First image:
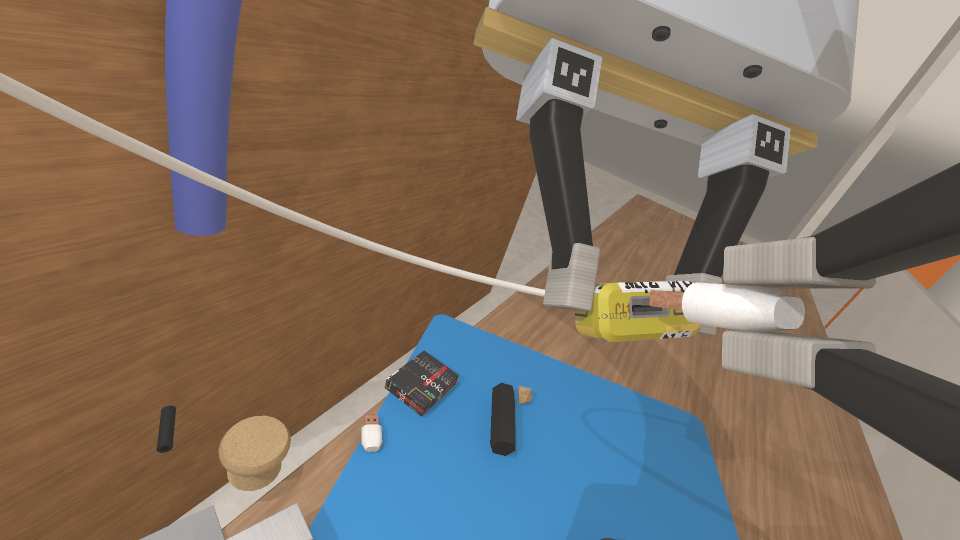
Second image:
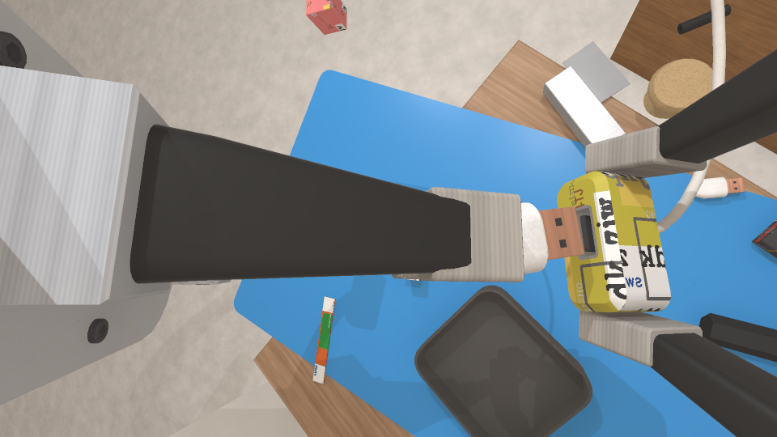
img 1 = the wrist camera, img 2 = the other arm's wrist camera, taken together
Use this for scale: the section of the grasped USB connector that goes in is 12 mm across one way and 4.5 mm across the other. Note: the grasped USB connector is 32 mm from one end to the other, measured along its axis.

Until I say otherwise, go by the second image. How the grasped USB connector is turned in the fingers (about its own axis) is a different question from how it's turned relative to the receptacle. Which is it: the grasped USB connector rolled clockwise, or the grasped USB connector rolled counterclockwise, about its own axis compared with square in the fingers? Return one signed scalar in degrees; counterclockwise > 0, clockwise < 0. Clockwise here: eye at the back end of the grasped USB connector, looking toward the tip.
0

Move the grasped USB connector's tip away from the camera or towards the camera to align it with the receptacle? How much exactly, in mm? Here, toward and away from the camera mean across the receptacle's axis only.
2.4 mm away

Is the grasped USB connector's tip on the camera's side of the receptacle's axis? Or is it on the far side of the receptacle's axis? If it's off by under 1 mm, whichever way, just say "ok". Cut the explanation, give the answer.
Camera's side

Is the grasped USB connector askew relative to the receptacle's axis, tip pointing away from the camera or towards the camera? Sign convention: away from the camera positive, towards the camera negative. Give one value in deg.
-2

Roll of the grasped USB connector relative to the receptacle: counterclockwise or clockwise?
Clockwise

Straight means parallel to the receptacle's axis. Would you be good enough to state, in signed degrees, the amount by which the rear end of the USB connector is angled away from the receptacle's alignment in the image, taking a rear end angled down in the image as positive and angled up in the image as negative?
+10°

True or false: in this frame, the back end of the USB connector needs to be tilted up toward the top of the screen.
True
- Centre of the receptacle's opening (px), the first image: (650, 306)
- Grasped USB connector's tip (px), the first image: (664, 298)
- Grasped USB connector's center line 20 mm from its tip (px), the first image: (733, 306)
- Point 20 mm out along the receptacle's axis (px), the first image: (703, 309)
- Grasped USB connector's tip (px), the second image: (573, 231)
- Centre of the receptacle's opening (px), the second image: (584, 232)
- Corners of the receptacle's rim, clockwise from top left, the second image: (573, 211), (589, 207), (596, 254), (580, 257)
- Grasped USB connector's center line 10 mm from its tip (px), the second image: (539, 235)
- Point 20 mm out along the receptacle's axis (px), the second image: (519, 228)
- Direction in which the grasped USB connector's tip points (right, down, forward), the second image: [0.97, -0.11, 0.23]
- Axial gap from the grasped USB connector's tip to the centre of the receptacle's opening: 5.8 mm
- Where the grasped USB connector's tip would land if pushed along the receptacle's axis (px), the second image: (592, 232)
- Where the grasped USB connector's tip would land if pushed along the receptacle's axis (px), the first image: (650, 298)
